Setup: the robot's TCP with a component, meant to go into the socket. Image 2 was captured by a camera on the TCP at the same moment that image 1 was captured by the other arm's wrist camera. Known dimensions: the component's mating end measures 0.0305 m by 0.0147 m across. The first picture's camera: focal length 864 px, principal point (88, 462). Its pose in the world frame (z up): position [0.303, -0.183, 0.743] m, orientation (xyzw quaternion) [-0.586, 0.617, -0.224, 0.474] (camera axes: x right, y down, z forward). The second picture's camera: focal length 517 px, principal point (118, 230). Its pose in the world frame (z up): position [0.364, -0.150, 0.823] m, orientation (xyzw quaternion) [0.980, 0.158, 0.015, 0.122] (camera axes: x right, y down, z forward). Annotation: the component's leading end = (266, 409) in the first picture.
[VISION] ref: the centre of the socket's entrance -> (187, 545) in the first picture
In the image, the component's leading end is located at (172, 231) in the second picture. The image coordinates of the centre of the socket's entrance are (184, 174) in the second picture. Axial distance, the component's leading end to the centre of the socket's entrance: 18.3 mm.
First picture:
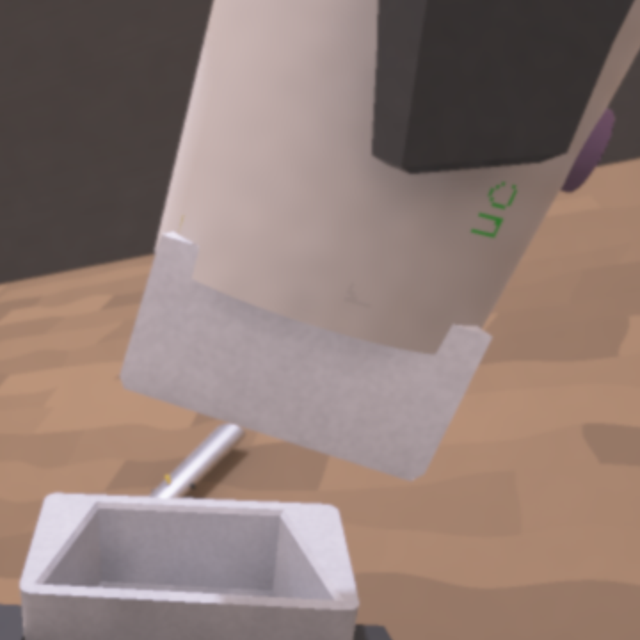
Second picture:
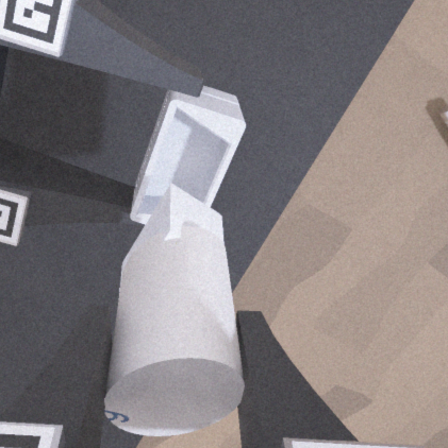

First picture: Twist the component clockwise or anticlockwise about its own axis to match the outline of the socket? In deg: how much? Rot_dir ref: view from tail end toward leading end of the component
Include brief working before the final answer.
Across its leading end, its midline runs from (139, 368) to (395, 451)
Matched to the socket, that would run from (138, 372) to (393, 446)
So it's rolled about 5° clockwise
=> anticlockwise, 5 degrees
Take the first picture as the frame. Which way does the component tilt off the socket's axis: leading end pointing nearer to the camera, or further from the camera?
nearer
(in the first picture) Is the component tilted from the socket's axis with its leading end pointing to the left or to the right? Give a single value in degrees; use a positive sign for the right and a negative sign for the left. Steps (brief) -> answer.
Leading end at (266, 409)
20 mm back along its center line: (339, 220)
If it were straight, that would be at (283, 217)
The difference has a component of 58.7 px to the right
At about 11.0 px/mm, that's 58.7 / 11.0 = 5.3 mm
Its tail end leans asin(5.3 / 20) = 15° that way, so its leading end points to the left
=> -15
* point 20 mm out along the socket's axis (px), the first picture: (193, 391)
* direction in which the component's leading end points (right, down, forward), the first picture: [-0.25, 0.86, 0.44]
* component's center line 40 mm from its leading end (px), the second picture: (170, 385)
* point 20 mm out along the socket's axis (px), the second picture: (185, 209)
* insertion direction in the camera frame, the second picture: [0.10, -0.51, 0.86]
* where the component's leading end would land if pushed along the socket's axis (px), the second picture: (173, 197)
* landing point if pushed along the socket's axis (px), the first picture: (254, 551)
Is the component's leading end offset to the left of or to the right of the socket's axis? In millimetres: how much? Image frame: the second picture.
left, 2.9 mm
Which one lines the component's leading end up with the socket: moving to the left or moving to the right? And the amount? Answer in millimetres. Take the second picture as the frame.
right, 2.9 mm
